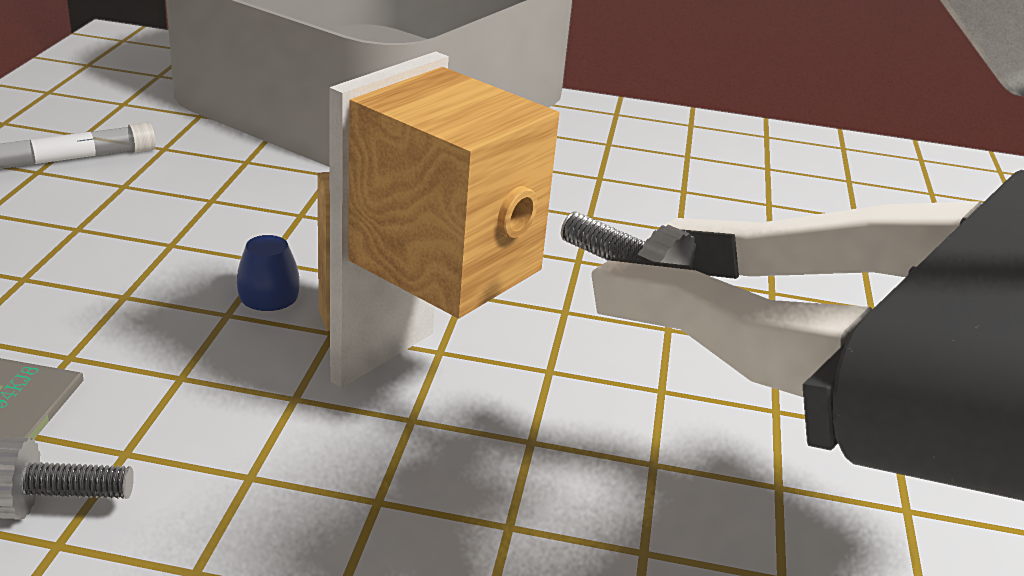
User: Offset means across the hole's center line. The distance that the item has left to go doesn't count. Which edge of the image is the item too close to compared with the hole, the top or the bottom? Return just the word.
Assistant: top
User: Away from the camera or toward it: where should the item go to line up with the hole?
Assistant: Away from it
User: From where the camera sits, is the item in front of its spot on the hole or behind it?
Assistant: in front
